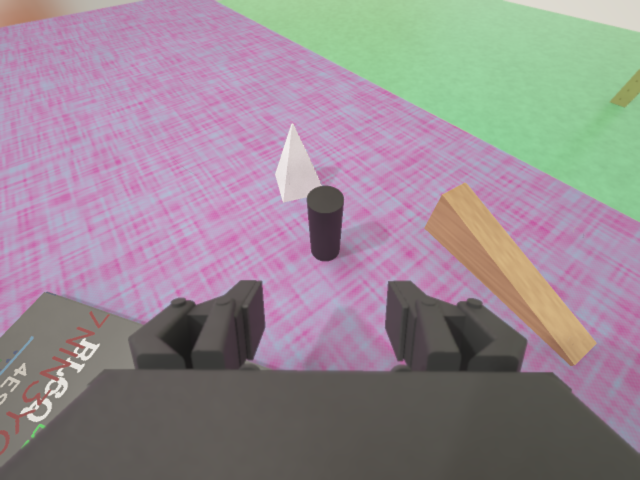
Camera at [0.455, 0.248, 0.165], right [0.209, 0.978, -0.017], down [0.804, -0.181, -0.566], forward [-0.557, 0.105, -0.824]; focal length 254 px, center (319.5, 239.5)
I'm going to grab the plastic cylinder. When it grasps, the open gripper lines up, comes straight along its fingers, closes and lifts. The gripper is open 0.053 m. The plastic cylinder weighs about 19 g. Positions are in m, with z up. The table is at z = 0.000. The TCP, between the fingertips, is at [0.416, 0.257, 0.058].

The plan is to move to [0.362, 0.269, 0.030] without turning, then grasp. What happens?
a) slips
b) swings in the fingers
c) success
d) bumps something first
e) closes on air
c

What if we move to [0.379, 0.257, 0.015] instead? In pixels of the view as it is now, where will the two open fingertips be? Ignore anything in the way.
[272, 274] and [353, 274]

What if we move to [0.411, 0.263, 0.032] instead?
[284, 310] and [383, 310]

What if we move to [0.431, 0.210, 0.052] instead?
[154, 366] and [285, 367]
